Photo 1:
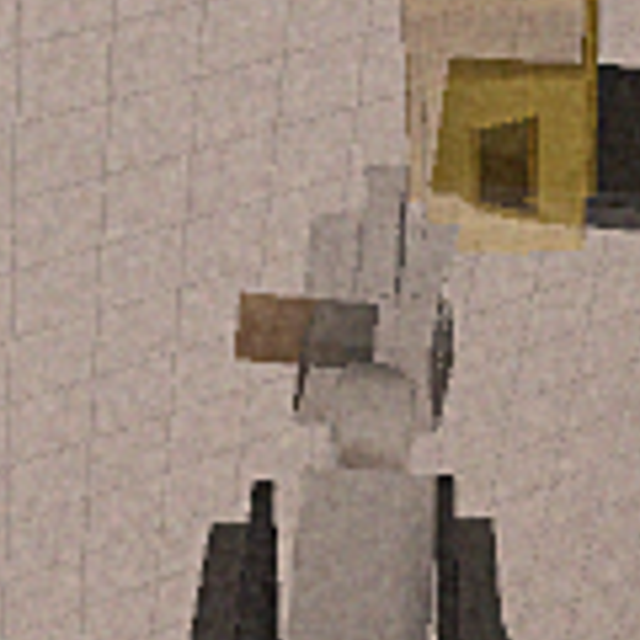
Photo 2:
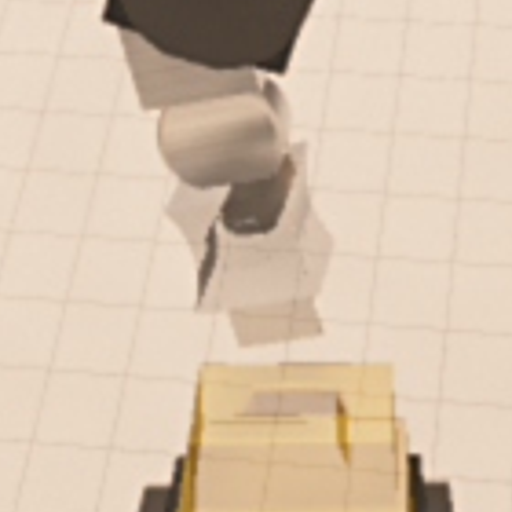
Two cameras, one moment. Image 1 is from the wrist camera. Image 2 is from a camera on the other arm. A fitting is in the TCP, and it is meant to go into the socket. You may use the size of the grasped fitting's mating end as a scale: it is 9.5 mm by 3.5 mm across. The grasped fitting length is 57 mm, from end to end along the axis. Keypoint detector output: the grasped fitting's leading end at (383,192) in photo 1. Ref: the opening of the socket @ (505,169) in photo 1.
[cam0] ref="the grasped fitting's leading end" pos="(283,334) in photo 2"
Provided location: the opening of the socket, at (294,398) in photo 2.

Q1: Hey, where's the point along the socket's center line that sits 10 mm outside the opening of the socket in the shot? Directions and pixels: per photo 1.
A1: (509,250)
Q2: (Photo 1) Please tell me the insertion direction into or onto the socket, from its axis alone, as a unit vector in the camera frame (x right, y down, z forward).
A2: [-0.03, -0.63, 0.77]
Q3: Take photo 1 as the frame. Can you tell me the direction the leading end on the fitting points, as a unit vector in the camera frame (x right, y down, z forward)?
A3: [0.03, -0.79, 0.61]
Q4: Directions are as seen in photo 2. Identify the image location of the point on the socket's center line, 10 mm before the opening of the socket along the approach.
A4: (291,315)
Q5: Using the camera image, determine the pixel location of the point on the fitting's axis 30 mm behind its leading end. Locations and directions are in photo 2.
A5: (211,81)
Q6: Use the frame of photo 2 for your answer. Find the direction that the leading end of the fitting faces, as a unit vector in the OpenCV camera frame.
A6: [0.23, 0.90, 0.36]
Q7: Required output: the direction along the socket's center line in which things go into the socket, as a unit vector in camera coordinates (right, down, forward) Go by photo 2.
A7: [0.01, 0.91, 0.42]
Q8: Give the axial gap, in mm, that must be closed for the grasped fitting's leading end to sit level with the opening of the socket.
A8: 1.1 mm
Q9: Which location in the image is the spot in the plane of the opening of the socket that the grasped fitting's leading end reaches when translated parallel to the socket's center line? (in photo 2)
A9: (284,342)
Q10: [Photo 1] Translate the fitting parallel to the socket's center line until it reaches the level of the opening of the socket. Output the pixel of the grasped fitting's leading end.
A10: (383,183)
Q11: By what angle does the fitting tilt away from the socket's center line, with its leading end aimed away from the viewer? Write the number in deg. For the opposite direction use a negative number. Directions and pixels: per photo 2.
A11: -4
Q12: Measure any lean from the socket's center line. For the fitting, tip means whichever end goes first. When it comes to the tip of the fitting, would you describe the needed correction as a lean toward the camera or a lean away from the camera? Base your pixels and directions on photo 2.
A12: Away
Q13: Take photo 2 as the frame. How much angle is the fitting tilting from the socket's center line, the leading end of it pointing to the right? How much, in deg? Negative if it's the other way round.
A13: 12
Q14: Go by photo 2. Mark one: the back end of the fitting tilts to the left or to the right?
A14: left
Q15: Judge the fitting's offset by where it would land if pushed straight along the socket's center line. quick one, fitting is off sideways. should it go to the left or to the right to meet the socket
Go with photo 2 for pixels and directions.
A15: to the right
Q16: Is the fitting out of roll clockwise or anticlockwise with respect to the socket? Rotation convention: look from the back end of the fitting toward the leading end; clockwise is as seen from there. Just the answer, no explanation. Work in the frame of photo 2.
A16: clockwise
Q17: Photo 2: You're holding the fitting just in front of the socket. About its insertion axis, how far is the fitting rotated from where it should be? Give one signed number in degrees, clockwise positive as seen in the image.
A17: +7°
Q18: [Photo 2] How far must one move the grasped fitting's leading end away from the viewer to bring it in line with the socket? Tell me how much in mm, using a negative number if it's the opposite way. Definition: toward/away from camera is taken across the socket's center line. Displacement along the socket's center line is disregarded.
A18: -10.5
